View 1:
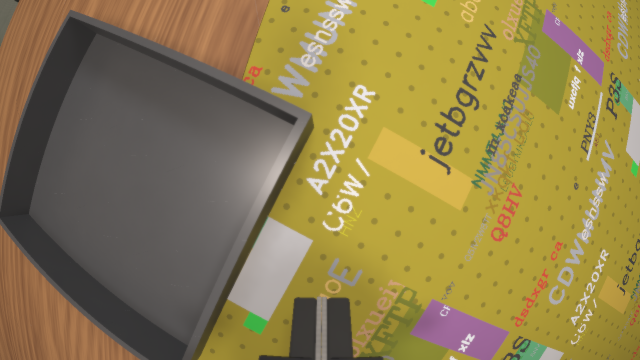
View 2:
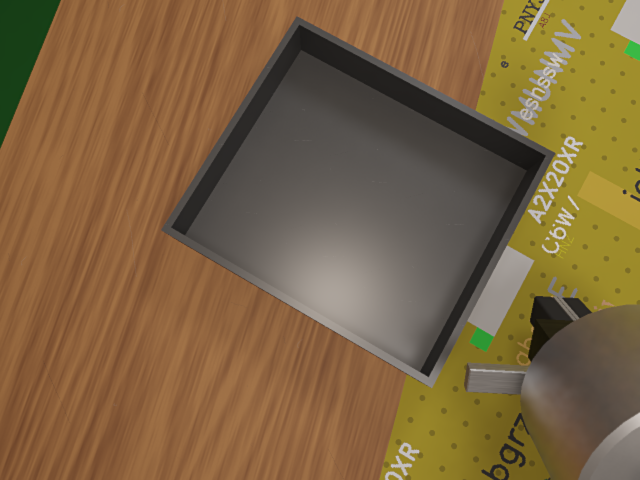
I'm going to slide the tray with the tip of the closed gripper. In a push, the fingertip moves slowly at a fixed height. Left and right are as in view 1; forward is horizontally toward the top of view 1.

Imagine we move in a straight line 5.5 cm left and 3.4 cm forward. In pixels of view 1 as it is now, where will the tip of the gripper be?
(206, 236)

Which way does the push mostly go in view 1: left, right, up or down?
left

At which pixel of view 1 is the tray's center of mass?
(117, 180)

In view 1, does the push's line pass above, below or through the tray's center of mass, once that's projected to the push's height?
Through it

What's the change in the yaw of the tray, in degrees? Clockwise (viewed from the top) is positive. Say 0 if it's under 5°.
0

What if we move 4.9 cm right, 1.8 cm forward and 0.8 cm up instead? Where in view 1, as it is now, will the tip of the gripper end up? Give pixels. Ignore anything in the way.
(429, 273)
